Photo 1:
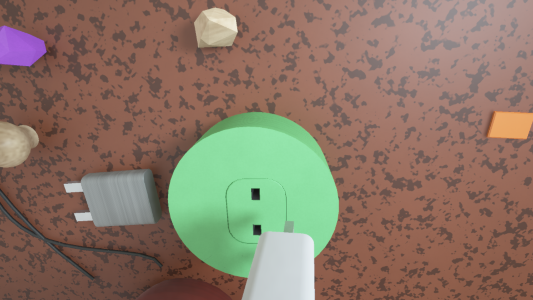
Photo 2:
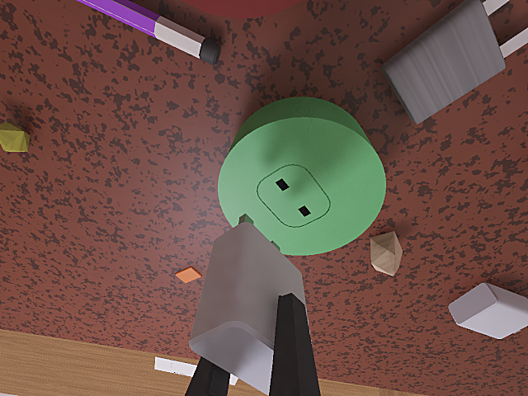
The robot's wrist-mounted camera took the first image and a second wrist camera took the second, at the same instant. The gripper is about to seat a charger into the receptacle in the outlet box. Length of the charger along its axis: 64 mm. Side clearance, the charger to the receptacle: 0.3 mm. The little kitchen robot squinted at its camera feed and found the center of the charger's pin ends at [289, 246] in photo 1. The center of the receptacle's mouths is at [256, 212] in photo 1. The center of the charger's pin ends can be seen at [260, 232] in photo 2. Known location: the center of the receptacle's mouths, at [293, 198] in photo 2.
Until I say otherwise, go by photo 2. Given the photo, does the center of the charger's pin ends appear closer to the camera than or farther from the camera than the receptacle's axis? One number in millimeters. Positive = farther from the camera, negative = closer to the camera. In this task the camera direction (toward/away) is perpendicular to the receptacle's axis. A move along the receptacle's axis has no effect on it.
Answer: 7.3
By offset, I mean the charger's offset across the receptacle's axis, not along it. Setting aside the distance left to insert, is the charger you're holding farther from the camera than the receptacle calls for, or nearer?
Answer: Farther
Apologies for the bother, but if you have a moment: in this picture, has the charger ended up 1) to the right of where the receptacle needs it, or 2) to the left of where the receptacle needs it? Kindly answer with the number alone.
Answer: 2
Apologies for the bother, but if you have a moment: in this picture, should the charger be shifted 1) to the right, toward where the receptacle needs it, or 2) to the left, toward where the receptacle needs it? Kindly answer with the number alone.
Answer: 1
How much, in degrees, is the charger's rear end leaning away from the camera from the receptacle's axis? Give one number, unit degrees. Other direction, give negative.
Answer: -3
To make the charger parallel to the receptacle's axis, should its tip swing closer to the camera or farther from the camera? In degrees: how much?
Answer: 3 deg closer
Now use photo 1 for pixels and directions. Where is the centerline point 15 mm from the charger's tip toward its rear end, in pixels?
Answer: [287, 269]
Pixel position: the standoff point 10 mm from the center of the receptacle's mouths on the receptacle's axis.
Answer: [254, 223]
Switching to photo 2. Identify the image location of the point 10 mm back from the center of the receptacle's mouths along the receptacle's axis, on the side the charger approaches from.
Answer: [293, 209]
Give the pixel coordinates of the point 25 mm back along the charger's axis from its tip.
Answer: [259, 269]
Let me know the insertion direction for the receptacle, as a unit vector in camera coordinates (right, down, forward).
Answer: [0.08, -0.58, 0.81]
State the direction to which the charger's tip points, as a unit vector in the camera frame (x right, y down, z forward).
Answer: [0.01, -0.53, 0.85]
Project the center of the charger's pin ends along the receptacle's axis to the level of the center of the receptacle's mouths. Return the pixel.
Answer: [263, 206]
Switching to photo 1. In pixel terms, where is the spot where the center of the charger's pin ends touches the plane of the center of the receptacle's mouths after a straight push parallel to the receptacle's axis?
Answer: [288, 220]
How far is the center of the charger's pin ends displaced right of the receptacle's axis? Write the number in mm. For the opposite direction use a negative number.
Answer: 17.8
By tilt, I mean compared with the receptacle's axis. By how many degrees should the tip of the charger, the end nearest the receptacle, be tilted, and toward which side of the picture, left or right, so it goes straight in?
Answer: 5° to the left
